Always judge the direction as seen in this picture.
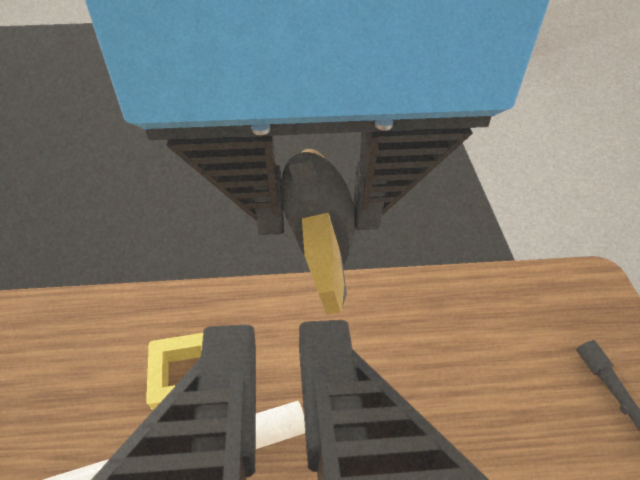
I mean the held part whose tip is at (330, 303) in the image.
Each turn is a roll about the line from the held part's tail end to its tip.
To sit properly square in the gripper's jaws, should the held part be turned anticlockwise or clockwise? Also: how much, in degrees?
13.5° clockwise
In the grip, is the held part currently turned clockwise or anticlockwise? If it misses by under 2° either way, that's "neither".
anticlockwise
